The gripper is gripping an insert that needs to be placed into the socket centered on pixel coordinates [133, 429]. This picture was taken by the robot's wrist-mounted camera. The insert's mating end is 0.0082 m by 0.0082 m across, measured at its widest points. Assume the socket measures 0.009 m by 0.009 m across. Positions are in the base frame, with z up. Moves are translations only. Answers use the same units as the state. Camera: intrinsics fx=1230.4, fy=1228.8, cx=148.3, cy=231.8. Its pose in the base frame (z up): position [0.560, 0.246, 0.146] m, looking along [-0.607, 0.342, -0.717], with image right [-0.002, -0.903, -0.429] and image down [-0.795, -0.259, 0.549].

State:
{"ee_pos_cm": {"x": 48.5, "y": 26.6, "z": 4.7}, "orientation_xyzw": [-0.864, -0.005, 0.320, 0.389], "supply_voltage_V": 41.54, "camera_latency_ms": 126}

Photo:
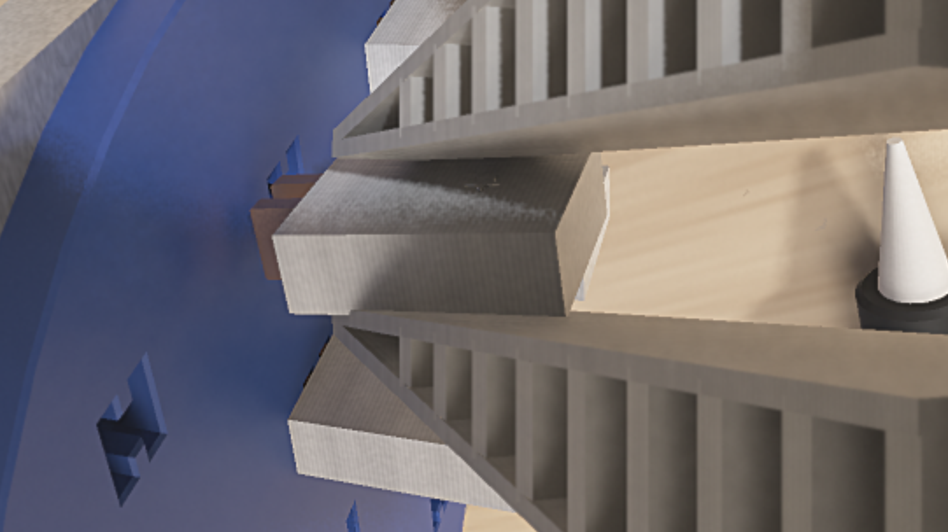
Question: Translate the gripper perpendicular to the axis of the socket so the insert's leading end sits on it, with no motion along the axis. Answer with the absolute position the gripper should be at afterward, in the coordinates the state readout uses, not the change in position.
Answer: {"x": 48.3, "y": 26.6, "z": 7.7}
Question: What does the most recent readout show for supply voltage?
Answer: 41.54 V
